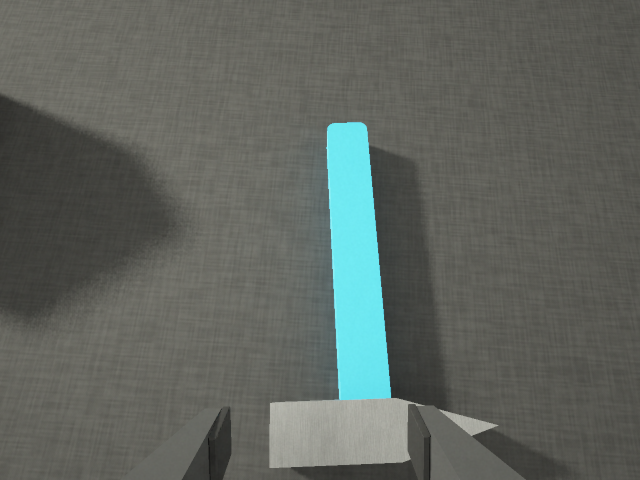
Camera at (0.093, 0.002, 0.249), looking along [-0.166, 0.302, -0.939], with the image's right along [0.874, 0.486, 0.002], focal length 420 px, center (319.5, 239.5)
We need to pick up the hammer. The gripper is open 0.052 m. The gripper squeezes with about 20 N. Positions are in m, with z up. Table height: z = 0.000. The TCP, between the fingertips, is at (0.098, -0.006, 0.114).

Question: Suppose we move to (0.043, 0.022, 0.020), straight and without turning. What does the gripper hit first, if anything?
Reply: Nothing
